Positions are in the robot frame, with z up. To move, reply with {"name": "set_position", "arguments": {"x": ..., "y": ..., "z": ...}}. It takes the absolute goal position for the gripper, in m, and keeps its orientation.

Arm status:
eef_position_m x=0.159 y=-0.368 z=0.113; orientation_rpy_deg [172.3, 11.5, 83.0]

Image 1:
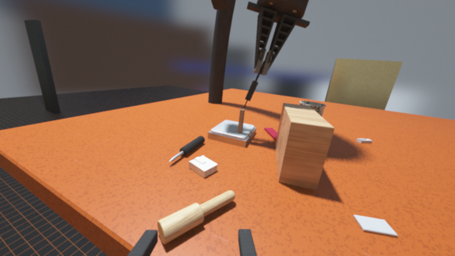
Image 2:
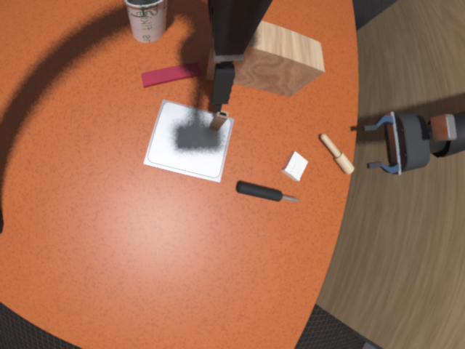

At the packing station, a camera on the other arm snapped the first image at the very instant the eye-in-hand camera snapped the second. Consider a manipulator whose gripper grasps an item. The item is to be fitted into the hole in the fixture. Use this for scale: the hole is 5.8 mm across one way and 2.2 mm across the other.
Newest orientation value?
[172.3, 11.5, 83.0]

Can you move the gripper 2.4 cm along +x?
{"name": "set_position", "arguments": {"x": 0.183, "y": -0.368, "z": 0.113}}
